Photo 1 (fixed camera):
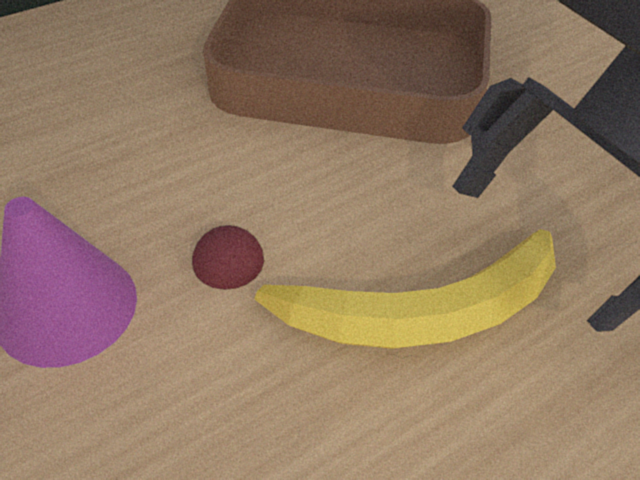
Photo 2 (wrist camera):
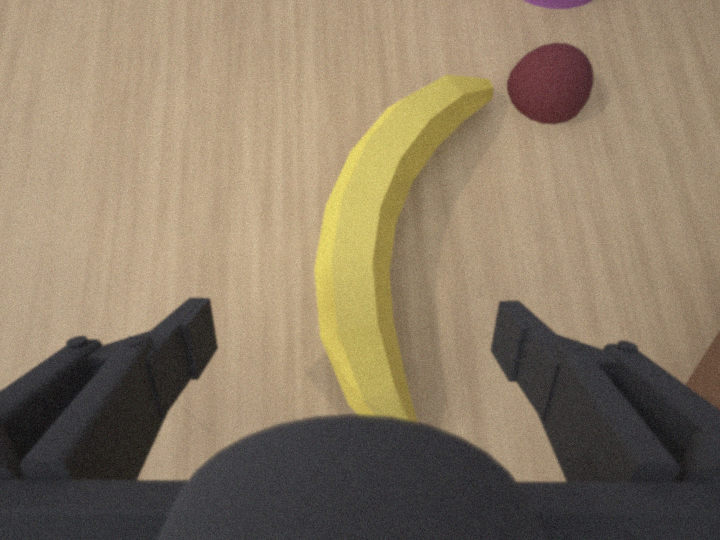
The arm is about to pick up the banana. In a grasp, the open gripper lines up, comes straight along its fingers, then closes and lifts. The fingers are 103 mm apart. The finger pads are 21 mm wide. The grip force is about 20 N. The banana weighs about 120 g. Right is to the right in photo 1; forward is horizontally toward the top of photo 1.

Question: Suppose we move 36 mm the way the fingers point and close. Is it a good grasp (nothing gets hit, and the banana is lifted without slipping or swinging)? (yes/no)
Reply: yes
